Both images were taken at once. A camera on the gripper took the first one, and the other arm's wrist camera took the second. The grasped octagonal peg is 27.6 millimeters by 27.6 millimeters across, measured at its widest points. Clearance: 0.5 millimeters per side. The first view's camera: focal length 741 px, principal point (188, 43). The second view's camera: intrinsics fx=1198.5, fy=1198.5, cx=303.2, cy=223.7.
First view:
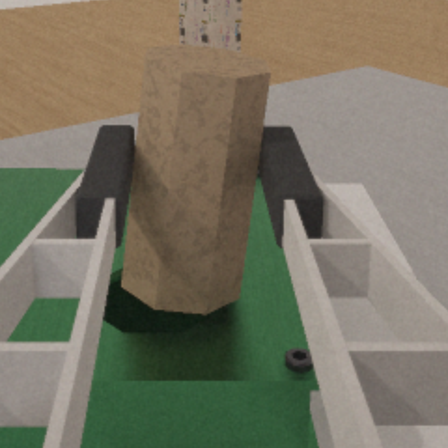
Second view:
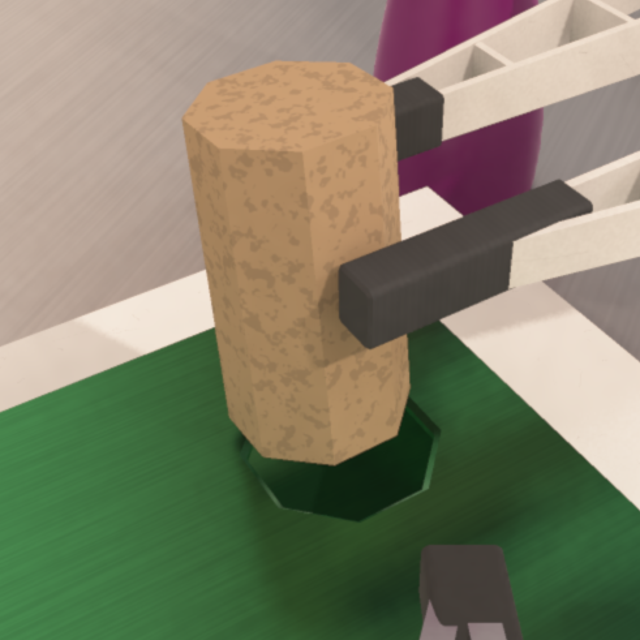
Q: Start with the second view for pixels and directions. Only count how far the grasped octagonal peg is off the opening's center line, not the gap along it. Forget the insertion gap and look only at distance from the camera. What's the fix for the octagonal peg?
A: Move it toward the camera.

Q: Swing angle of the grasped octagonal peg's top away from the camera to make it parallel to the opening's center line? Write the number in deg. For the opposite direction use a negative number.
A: -5

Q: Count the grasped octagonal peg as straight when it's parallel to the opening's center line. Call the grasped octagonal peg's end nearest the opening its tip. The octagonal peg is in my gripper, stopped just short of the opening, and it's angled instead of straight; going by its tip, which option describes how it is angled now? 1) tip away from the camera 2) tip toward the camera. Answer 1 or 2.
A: 2

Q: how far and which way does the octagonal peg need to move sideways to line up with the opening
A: 3.4 mm right

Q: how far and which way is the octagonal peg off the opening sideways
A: 3.4 mm left

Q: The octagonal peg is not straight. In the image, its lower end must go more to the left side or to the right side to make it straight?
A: left
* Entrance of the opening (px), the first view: (155, 295)
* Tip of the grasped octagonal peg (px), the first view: (180, 279)
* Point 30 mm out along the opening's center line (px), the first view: (154, 178)
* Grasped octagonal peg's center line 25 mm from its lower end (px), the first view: (192, 181)
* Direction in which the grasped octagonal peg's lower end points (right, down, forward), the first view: [-0.11, 0.97, 0.20]
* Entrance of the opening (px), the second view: (341, 442)
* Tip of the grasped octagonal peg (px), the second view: (320, 402)
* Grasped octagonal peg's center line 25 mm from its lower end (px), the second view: (306, 276)
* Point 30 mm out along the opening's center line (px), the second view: (340, 300)
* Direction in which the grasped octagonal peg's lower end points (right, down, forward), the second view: [0.09, 0.85, 0.52]
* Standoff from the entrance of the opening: 4.0 mm
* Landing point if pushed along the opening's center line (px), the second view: (320, 420)
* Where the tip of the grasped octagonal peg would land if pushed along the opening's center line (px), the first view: (180, 294)
